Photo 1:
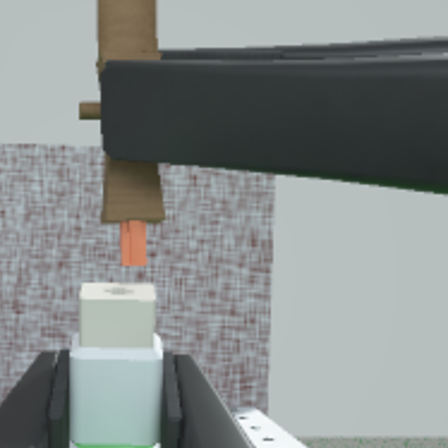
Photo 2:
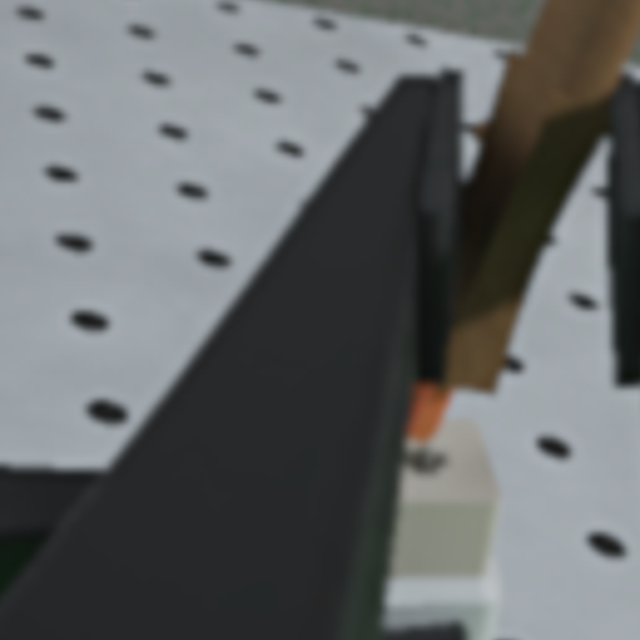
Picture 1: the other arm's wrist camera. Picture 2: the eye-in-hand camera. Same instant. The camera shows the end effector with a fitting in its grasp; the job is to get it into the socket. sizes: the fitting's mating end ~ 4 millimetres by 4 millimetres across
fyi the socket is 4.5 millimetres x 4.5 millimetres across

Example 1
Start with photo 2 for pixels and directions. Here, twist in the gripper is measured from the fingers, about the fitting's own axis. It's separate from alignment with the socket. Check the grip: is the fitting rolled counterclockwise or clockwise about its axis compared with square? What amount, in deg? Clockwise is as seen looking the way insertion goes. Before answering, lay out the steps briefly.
Across its tip, its midline runs from x=391, y=426 to x=431, y=432
Square in the fingers, that would run from x=390, y=421 to x=433, y=437
So it's rolled about 25° counterclockwise
Final answer: counterclockwise, 25°

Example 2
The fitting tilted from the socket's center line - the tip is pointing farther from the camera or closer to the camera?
closer

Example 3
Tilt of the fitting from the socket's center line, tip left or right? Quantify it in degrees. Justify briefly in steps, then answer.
Tip at x=411, y=429
30 mm back along its center line: x=544, y=123
If it were straight, that would be at x=462, y=116
The difference has a component of 83.0 px right
At about 12.17 px/mm, that's 83.0 / 12.17 = 6.8 mm
Its rear end leans asin(6.8 / 30) = 13° that way, so its tip points left
Final answer: left, 13°

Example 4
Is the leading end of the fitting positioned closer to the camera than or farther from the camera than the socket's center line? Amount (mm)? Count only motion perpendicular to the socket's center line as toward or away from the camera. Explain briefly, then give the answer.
Photo 2: tip at x=411, y=429, socket at x=422, y=459
Photo 1: tip at x=133, y=265, socket at x=117, y=291
Let g be the gap along the axis, d the offset away from photo 2's camera, and s the offset to the right in photo 2
s ≈ -1.4 mm
In photo 2 it looks 2.3 mm out along the axis: 0.82 g + 0.57 d = 2.3
In photo 1 it looks 2.5 mm across the axis (right is positive): -0.97 d + 0.26 s = 2.5
Solving: g = 4.9 mm, d = -3.0 mm
Final answer: closer, 3.0 mm

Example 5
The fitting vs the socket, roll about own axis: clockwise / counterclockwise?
counterclockwise

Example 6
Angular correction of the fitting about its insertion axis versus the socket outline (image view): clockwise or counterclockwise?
clockwise
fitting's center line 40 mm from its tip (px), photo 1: x=127, y=22
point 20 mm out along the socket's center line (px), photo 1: x=120, y=169
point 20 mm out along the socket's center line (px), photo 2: x=455, y=261
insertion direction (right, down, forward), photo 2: [-0.16, 0.94, 0.31]
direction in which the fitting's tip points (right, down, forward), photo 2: [-0.38, 0.91, 0.18]
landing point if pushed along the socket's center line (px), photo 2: x=404, y=476
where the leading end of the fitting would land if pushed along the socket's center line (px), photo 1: x=133, y=294
